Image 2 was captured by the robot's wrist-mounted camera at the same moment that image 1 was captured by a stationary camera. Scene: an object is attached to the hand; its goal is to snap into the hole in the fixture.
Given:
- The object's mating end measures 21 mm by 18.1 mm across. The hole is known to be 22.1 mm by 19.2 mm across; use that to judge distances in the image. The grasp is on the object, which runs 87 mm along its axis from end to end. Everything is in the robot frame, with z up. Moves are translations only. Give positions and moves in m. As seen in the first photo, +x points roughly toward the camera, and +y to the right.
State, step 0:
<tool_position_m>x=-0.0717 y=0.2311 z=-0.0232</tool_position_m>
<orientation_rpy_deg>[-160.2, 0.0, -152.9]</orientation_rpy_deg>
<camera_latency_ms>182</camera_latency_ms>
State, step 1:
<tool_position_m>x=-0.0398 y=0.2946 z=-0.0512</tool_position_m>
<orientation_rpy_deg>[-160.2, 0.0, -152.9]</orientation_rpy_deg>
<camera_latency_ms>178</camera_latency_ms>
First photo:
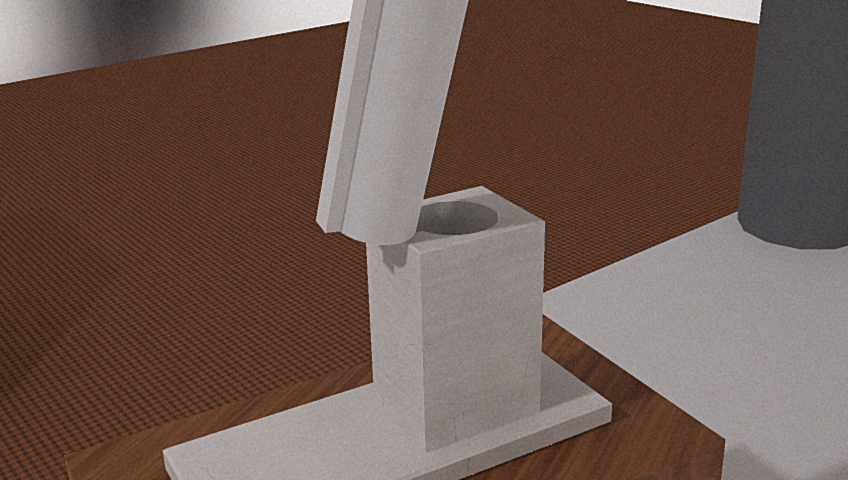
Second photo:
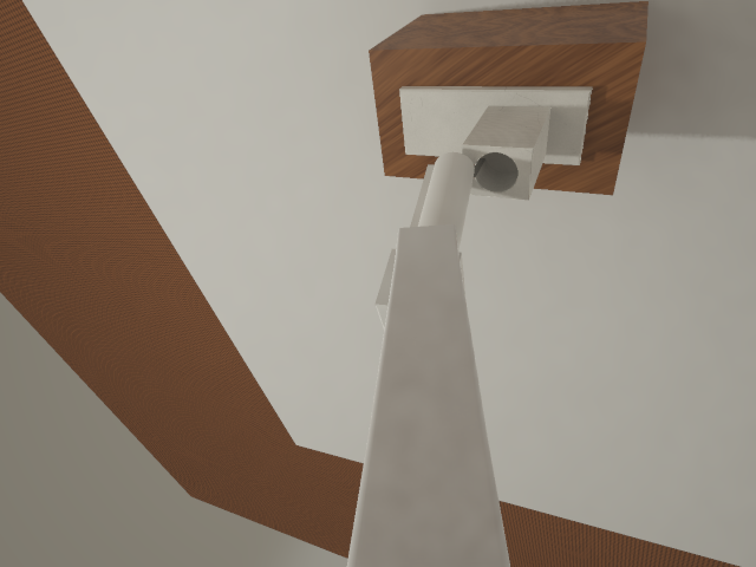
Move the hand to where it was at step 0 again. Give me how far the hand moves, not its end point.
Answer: x=-0.0319 y=-0.0635 z=0.0280

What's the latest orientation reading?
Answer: [-160.2, 0.0, -152.9]
